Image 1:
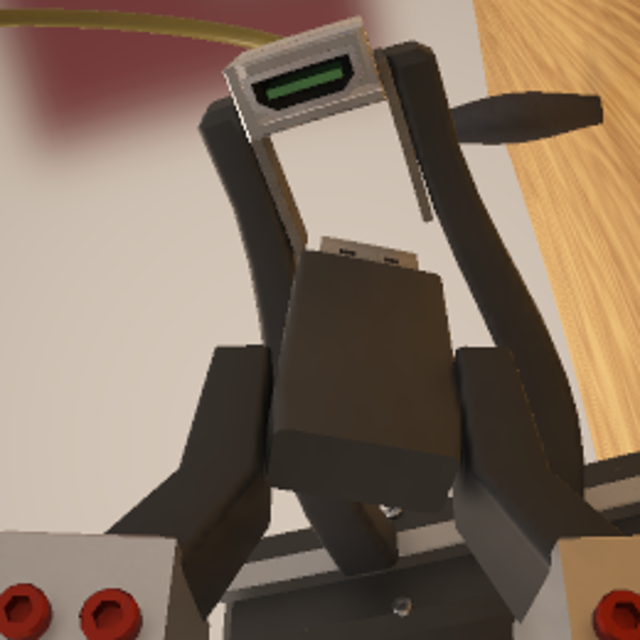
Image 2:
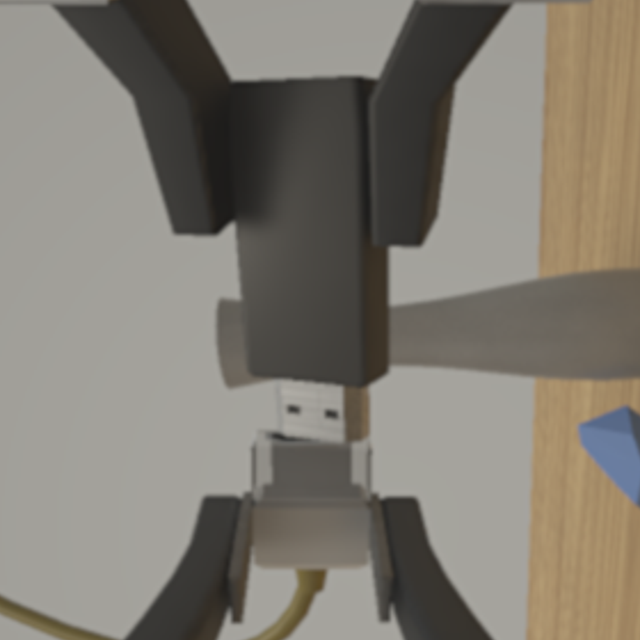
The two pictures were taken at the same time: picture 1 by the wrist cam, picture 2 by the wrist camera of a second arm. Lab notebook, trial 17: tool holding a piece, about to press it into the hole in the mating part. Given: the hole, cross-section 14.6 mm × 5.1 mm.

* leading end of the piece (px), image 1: [366, 257]
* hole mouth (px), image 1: [304, 84]
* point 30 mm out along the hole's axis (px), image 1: [289, 129]
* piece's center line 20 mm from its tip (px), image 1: [365, 329]
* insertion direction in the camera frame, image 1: [0.03, -0.59, 0.80]
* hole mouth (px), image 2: [311, 437]
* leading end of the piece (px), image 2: [320, 435]
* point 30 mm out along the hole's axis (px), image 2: [312, 263]
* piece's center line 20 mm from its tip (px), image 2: [314, 296]
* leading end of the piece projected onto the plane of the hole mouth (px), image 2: [320, 482]
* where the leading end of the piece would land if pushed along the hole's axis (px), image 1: [365, 239]
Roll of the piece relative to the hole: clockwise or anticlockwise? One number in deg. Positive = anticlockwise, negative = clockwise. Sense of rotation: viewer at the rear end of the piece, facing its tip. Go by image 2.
-28
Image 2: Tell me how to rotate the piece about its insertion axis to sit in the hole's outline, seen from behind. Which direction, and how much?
Counterclockwise, 28 degrees
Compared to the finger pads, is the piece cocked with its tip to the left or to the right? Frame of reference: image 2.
right
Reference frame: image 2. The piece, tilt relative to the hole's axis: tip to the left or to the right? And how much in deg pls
3° right
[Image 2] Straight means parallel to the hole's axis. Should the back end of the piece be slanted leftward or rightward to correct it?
It should be slanted rightward.
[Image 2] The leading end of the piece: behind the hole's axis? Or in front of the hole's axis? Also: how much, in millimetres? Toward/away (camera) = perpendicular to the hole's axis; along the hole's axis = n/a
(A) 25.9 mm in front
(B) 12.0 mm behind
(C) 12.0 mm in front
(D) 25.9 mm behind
A
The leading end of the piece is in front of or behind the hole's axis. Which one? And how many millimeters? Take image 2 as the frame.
25.9 mm in front
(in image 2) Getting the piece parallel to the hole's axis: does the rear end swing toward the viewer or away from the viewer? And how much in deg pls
4° away
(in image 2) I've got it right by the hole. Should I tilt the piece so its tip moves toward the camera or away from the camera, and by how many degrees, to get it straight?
Tip toward the camera, 4°
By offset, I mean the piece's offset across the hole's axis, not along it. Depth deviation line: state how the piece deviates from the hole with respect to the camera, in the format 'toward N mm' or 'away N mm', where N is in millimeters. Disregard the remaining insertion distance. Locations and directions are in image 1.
away 23.8 mm
